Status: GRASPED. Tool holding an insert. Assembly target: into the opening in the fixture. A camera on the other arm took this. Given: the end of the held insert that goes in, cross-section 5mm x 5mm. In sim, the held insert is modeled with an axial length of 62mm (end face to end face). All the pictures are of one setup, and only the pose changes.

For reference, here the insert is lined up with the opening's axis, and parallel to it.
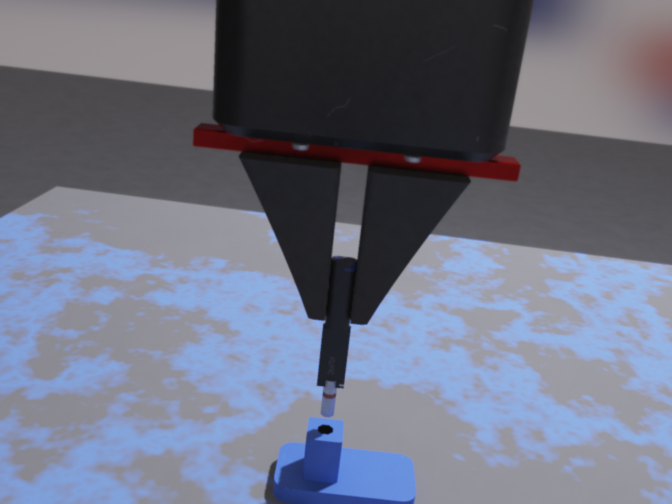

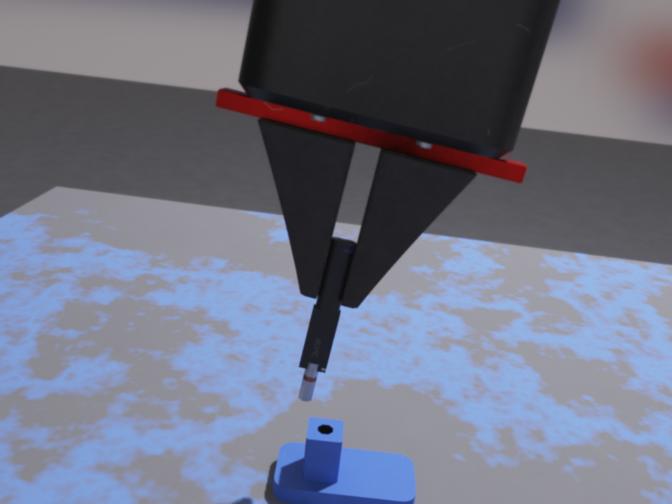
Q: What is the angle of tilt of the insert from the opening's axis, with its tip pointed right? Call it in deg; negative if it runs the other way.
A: -7.5
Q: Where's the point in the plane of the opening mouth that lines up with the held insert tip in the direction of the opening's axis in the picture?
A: [302, 425]
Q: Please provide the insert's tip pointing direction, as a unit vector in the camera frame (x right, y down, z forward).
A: [-0.23, 0.93, 0.28]
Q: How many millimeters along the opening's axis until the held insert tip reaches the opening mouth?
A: 12.4 mm
